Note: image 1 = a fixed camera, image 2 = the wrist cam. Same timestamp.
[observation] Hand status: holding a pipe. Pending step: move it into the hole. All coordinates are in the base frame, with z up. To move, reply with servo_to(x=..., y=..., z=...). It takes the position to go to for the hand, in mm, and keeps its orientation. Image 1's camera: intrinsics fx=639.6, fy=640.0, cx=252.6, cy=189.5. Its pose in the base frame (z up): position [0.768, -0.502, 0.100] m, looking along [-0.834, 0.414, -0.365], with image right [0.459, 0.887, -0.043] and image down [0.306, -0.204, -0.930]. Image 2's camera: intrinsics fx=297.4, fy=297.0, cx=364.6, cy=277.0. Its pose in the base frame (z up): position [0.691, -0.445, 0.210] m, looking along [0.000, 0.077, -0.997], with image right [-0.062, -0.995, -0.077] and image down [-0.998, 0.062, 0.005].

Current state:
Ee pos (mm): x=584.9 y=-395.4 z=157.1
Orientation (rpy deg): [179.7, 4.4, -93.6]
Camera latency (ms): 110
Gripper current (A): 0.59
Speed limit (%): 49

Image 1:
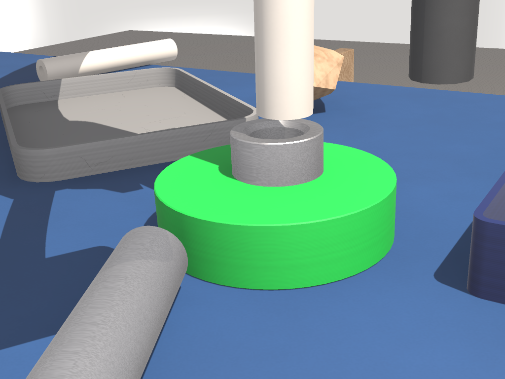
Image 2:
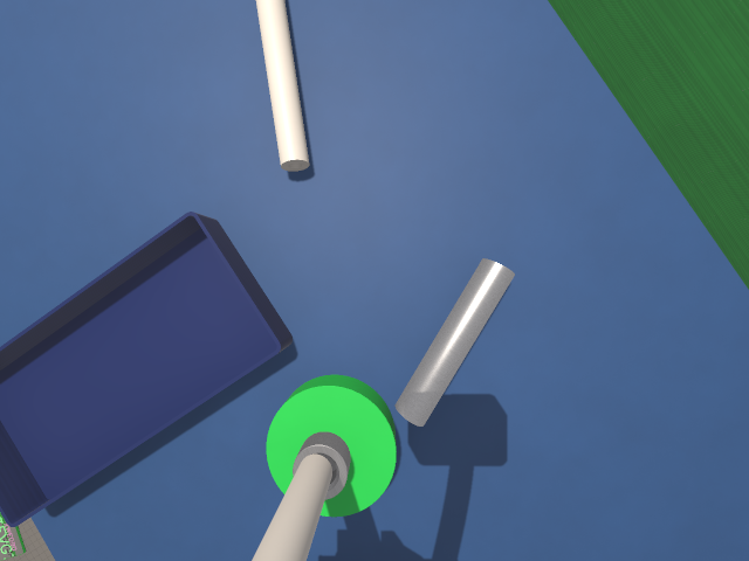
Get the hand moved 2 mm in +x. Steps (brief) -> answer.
Now at x=584.9 y=-395.4 z=157.1
Move by x=2.0 y=0.0 z=0.0
x: 584.9 + 2.0 = 586.9
y: -395.4 + 0.0 = -395.4
z: 157.1 + 0.0 = 157.1
So: servo_to(x=586.9, y=-395.4, z=157.1)
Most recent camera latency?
110 ms
